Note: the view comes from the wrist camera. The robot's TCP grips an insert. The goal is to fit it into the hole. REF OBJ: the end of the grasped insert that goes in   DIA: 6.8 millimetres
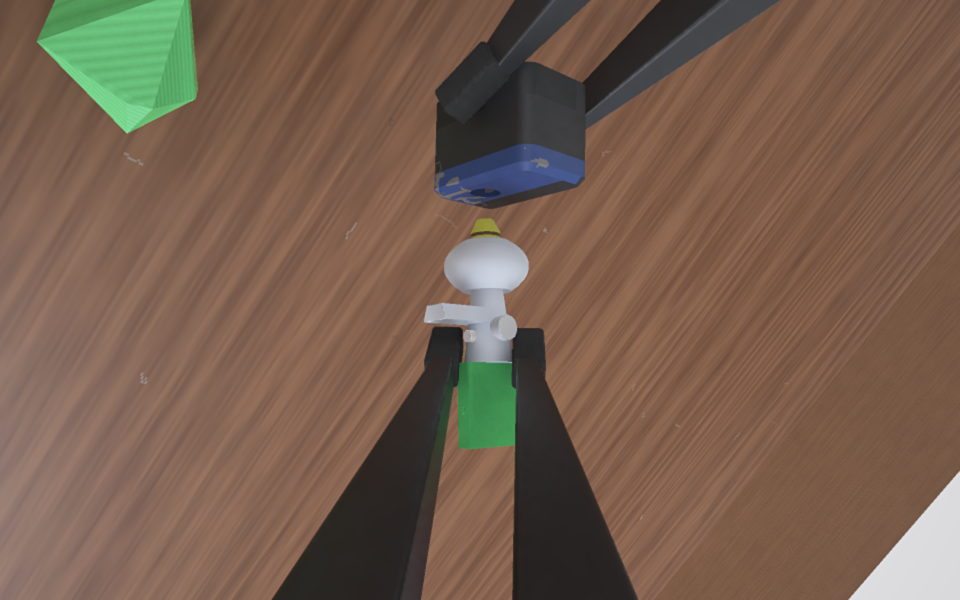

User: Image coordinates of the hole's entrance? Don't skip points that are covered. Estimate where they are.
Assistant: [485, 192]
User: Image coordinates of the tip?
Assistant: [485, 220]
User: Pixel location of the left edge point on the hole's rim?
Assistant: [470, 192]
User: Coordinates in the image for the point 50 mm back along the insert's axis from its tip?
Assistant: [491, 441]
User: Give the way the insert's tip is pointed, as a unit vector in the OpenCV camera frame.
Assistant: [-0.03, -0.99, 0.14]
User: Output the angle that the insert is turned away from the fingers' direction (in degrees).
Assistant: 57 degrees
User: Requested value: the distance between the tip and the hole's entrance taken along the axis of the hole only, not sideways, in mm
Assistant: 6.1 mm
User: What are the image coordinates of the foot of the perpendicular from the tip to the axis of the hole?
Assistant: [484, 219]
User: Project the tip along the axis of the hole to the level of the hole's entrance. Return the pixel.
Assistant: [485, 194]
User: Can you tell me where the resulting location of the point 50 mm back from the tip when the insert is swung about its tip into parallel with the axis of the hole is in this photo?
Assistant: [480, 441]
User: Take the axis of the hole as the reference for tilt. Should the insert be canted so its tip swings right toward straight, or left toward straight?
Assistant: Right
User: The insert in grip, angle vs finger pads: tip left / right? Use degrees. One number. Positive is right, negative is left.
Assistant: -3
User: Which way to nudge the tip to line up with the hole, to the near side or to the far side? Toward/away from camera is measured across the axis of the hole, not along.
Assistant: near side
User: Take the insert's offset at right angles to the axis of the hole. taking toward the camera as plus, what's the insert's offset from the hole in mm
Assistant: -1.3 mm
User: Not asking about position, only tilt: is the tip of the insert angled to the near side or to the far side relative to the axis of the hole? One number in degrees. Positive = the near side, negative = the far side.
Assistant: -2
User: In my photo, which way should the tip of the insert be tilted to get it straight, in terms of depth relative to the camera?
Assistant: Toward the camera
